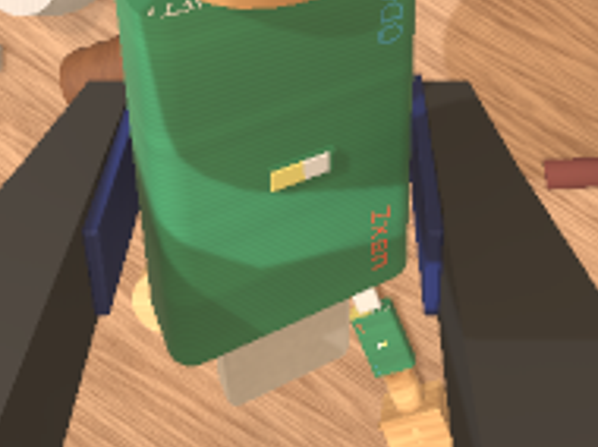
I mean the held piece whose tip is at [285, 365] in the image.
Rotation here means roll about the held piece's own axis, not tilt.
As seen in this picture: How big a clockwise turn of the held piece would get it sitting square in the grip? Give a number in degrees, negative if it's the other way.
+27
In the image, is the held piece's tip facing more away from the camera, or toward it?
away
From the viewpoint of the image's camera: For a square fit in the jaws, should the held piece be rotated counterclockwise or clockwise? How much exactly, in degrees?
27° clockwise
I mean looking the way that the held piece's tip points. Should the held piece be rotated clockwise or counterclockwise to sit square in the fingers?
clockwise
